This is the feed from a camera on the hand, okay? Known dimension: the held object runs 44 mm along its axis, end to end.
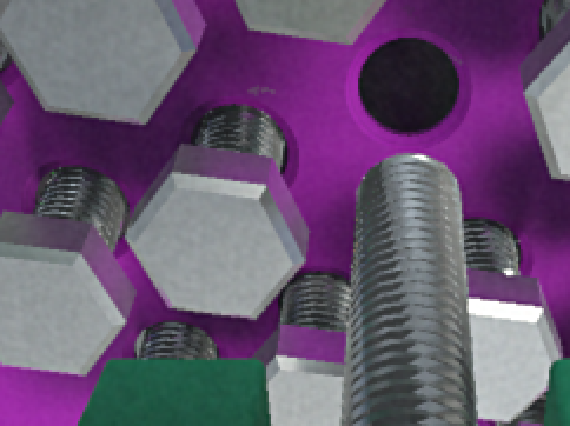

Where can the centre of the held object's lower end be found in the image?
(408, 199)
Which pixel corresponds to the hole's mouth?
(408, 91)
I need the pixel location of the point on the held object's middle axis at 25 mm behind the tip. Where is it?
(409, 410)
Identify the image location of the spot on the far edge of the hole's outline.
(408, 139)
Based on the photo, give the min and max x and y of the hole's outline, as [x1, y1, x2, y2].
[357, 40, 459, 139]
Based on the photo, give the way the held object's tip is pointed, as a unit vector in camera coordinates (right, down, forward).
[0.00, -0.67, 0.75]
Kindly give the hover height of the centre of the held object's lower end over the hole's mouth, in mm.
19.2 mm
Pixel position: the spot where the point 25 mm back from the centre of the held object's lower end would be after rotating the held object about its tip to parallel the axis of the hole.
(409, 410)
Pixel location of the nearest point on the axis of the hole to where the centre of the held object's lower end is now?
(408, 199)
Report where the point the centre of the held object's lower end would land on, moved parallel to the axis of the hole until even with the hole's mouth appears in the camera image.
(408, 91)
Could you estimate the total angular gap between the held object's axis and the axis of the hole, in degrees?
0°
